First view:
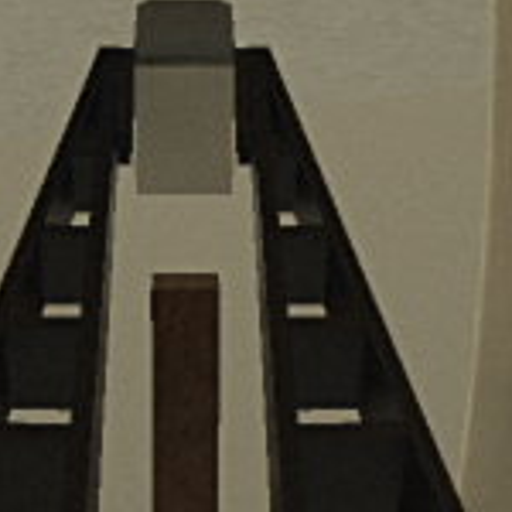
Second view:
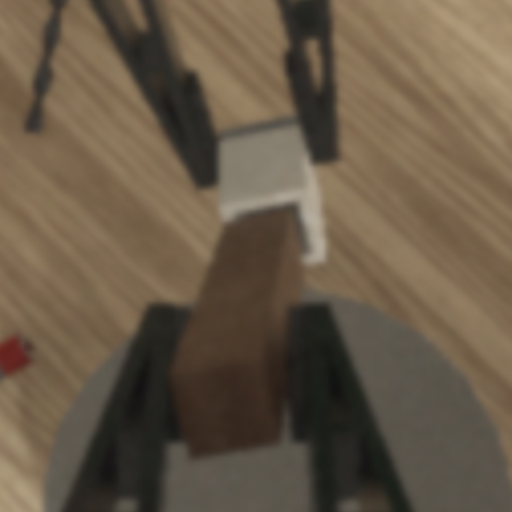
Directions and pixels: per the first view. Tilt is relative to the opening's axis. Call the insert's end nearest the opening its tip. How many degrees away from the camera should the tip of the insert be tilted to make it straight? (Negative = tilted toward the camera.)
-20°
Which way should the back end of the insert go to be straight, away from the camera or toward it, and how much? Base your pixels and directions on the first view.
Away from the camera, 20 degrees.
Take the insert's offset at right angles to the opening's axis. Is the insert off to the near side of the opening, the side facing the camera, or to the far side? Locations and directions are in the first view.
near
